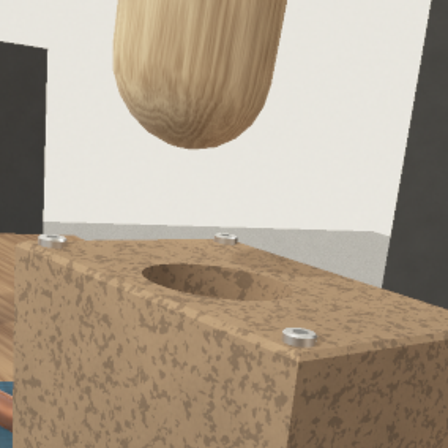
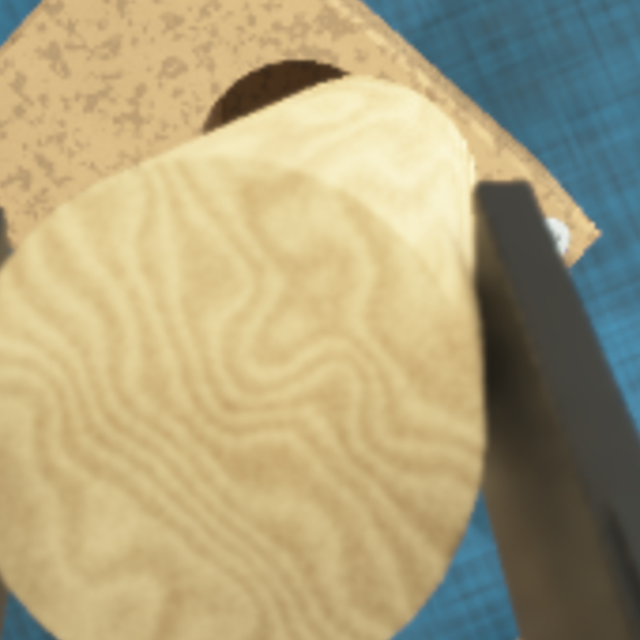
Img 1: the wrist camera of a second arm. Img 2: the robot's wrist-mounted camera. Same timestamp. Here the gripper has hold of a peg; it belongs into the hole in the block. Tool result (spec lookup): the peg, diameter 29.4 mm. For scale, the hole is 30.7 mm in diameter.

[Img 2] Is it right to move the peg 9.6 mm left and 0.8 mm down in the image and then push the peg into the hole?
No. Tilt the peg's rear end 5° right and 3° down in the image, pivoting on its tip. Then make that move, and guide it straight in.
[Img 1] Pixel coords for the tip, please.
(181, 145)
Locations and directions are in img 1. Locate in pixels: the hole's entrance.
(218, 281)
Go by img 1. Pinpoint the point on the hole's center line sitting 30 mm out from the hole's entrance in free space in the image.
(234, 123)
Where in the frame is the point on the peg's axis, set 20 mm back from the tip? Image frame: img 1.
(198, 31)
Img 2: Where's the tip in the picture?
(367, 184)
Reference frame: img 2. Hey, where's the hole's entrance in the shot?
(299, 163)
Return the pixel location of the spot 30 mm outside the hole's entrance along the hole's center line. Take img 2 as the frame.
(294, 196)
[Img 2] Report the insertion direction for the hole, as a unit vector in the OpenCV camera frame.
[0.02, 0.02, 1.00]
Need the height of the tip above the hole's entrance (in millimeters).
24.6 mm
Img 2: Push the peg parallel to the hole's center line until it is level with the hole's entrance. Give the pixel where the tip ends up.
(364, 158)
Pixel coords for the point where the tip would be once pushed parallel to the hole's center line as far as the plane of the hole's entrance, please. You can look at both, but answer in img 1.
(170, 274)
